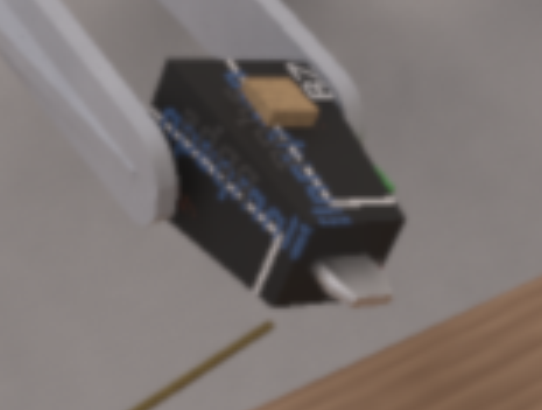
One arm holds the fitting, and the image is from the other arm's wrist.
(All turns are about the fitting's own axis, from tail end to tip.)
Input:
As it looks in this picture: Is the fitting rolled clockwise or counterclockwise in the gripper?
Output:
clockwise
